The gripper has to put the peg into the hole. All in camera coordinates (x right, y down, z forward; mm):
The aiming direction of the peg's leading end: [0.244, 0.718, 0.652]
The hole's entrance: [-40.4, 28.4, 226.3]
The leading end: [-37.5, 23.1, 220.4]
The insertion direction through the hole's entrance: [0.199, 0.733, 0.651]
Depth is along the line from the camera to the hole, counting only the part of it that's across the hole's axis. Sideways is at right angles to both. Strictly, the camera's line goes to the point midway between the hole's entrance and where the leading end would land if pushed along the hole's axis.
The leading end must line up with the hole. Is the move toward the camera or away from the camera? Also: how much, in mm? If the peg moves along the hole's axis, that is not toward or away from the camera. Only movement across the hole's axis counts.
2.7 mm away

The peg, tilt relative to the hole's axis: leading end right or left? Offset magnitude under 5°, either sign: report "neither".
neither

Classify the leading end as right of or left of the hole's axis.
right
